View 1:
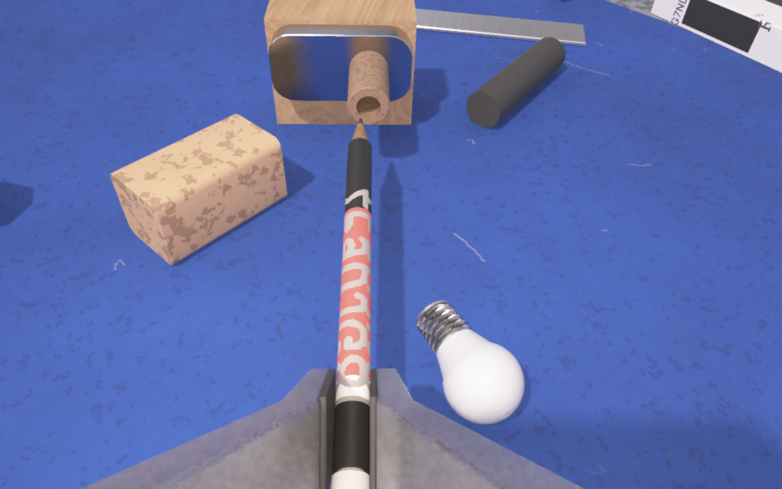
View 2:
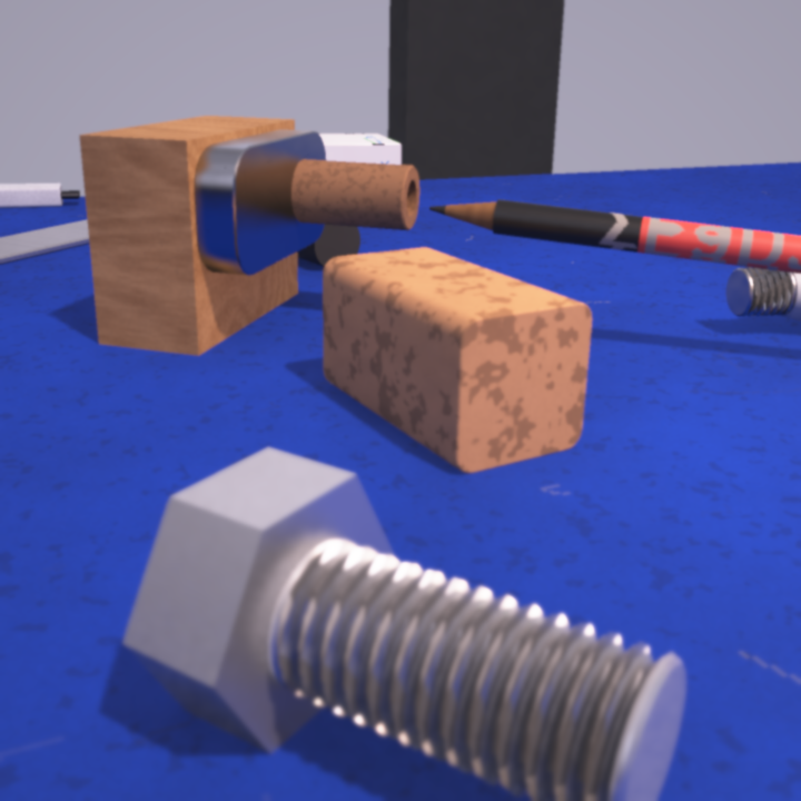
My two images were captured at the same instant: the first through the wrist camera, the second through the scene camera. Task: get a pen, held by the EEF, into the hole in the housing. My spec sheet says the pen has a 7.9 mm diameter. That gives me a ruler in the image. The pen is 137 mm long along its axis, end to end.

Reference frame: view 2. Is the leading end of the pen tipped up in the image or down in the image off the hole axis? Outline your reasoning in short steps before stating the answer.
Leading end at (429, 208)
50 mm back along its center line: (648, 235)
If it were straight, that would be at (650, 223)
The difference has a component of 12.8 px down in the image
At about 4.63 px/mm, that's 12.8 / 4.63 = 2.8 mm
Its back end leans asin(2.8 / 50) = 3° that way, so its leading end points up in the image
Answer: Up
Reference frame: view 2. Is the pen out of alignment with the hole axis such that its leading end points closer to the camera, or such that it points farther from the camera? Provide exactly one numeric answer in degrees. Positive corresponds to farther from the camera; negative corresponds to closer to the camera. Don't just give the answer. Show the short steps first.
If it were straight, the pen would be seen about 76° from end-on
It's seen about 76° from end-on
Its back end leans 76 - 76 = 0°
Answer: 0
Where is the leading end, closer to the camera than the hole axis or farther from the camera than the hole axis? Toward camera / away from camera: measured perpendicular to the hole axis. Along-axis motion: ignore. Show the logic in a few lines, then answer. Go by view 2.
View 2: leading end at (429, 208), hole at (411, 198)
View 1: leading end at (360, 119), hole at (368, 107)
Let g be the gap along the axis, d the offset away from view 2's camera, and s the offset downward in view 2
s ≈ 2.0 mm
In view 2 it looks 4.3 mm out along the axis: 0.96 g + 0.26 d = 4.3
In view 1 it looks -2.7 mm across the axis (right is positive): 0.99 d - 0.15 s = -2.7
Solving: g = 5.1 mm, d = -2.4 mm
Answer: Closer
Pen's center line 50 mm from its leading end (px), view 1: (357, 221)
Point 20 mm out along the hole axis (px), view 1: (368, 139)
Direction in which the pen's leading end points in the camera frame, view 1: [-0.02, -0.74, 0.67]
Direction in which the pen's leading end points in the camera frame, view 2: [-0.96, -0.17, 0.24]
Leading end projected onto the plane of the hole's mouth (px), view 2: (408, 206)
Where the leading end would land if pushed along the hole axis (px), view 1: (360, 111)
